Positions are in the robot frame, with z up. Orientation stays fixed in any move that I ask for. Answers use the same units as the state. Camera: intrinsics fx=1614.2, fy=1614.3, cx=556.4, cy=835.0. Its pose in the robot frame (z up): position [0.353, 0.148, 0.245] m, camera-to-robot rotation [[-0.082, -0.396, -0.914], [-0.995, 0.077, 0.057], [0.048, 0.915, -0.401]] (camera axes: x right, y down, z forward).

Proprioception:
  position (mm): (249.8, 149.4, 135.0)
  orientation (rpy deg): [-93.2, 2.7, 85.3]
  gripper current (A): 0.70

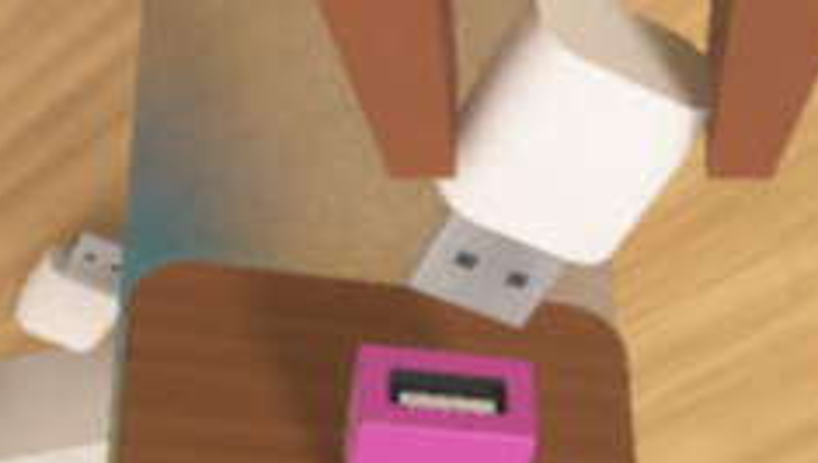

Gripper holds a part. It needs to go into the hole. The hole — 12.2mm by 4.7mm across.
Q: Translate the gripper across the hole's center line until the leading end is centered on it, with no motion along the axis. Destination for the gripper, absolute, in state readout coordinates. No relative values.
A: (249.8, 149.4, 138.0)
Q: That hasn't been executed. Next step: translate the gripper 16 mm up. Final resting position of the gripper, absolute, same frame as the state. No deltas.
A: (249.8, 149.4, 151.0)
